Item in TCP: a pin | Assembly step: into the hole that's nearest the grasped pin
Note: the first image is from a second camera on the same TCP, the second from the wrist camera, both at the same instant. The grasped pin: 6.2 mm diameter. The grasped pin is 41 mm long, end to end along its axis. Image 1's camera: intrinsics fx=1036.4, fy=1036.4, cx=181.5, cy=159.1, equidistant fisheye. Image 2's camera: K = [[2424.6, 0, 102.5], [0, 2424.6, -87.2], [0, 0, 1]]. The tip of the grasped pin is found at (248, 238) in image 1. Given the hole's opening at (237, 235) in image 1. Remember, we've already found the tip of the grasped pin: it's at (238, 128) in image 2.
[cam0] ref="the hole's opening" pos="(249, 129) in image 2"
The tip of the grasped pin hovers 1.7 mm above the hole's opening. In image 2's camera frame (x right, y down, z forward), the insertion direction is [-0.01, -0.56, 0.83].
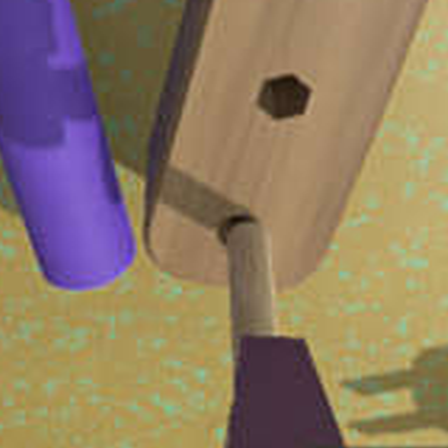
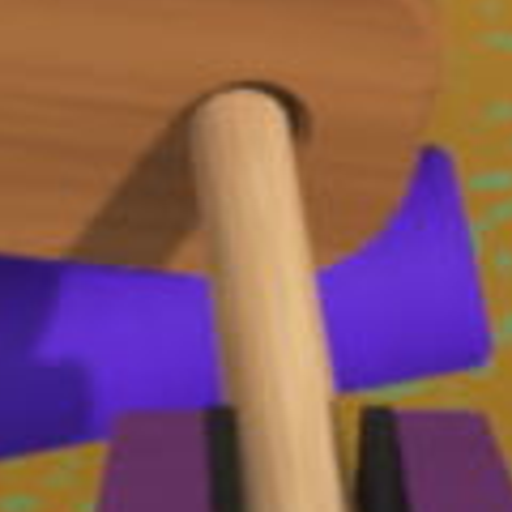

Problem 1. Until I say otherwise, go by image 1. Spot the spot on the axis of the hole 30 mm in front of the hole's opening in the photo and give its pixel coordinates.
(246, 385)
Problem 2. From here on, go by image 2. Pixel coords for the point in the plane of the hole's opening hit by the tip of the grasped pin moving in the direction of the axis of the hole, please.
(236, 111)
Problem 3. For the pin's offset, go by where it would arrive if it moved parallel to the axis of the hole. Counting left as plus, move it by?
-1 mm
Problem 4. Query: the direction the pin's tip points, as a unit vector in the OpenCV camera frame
[-0.05, -0.56, 0.82]
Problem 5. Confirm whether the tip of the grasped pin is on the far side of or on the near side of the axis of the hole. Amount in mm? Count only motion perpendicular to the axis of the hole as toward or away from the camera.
near side, 2 mm
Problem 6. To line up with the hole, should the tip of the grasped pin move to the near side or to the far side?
far side
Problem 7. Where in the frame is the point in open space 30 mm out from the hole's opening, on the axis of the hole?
(282, 489)
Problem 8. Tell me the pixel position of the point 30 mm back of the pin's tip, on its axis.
(293, 494)
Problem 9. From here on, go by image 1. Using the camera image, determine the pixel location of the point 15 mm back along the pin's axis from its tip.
(252, 312)
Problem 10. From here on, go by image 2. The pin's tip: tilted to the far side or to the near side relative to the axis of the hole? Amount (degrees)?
0°
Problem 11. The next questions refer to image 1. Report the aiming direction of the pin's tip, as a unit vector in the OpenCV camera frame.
[0.01, -0.60, 0.80]
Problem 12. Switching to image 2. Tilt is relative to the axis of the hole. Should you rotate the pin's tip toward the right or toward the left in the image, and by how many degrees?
Toward the right, 2°
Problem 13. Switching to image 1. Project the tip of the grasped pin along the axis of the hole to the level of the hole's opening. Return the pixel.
(247, 231)
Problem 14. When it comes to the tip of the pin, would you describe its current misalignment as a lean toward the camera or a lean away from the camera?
Toward
